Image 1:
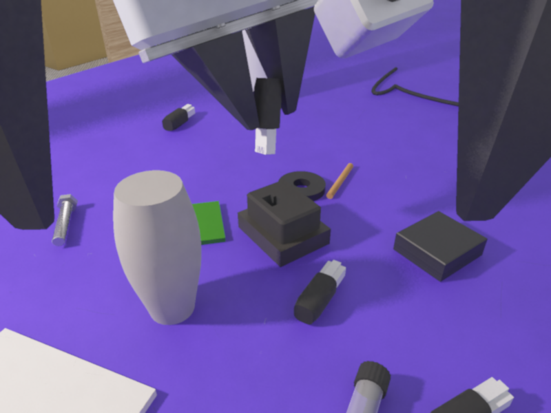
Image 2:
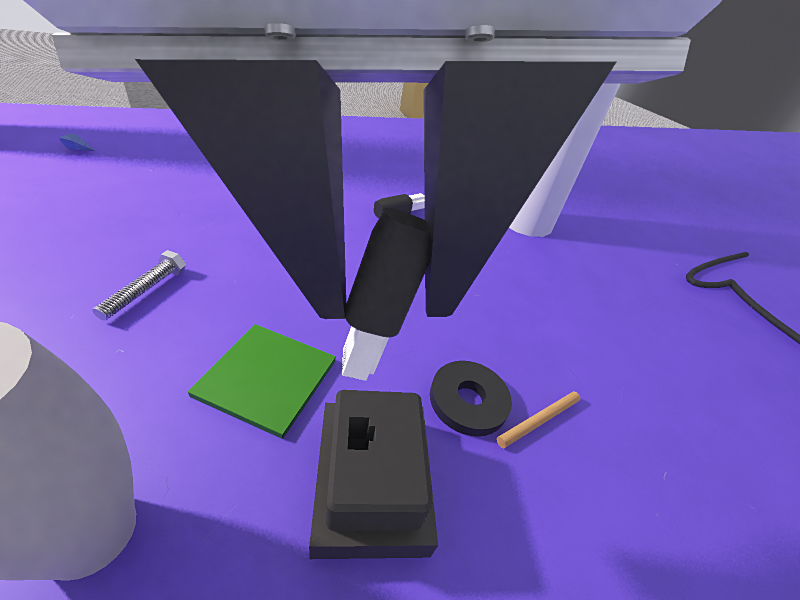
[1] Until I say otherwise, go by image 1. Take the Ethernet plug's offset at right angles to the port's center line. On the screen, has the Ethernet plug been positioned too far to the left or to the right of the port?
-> It has been positioned too far to the left.
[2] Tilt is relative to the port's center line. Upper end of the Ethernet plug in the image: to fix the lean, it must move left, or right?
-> left
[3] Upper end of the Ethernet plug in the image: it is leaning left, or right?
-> right
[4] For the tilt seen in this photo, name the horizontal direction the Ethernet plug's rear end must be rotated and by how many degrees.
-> Left, 3°
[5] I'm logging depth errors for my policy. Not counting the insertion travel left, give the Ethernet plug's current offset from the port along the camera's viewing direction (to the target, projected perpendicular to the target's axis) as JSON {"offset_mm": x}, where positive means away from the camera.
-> {"offset_mm": -2}
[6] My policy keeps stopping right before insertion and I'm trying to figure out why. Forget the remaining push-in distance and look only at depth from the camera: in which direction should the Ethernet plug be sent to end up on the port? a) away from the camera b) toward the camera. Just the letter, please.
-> a
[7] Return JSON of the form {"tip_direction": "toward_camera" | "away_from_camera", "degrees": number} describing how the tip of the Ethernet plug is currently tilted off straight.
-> {"tip_direction": "toward_camera", "degrees": 19}
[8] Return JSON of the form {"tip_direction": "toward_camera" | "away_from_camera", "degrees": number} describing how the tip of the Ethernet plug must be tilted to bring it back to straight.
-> {"tip_direction": "away_from_camera", "degrees": 19}
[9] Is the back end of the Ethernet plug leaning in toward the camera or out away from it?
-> away
